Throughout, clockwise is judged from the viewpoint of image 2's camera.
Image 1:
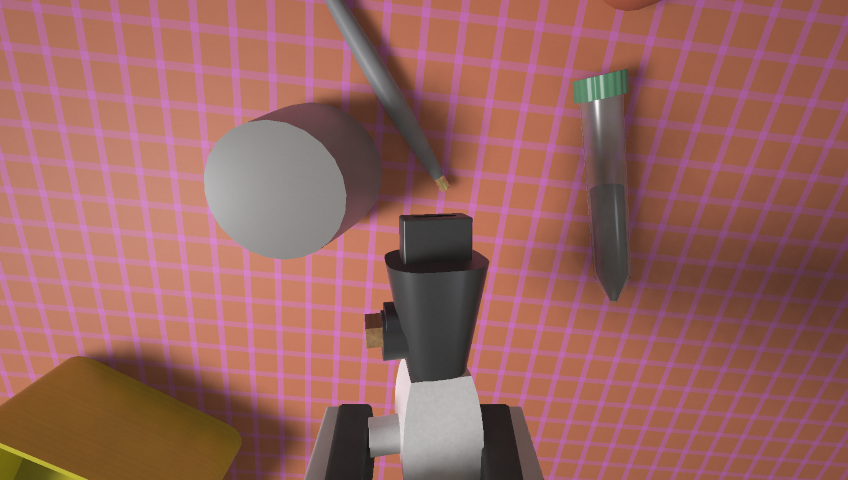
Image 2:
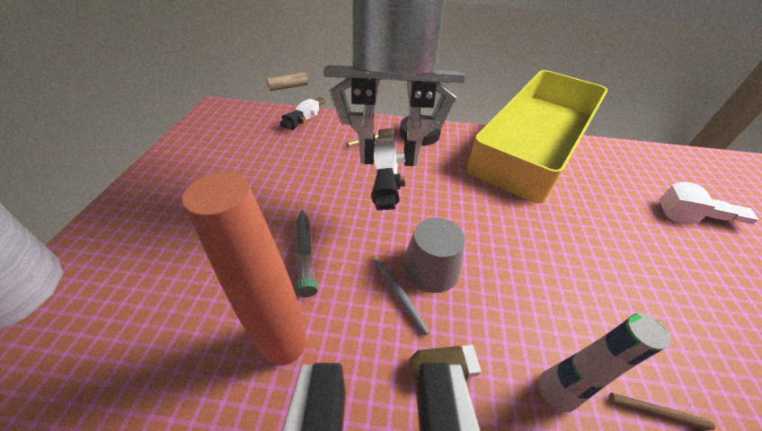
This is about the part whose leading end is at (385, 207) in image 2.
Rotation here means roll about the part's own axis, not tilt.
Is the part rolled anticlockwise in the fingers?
Yes

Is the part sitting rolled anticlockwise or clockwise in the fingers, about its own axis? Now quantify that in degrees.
Anticlockwise, 10.6 degrees

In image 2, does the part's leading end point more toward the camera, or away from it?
Toward
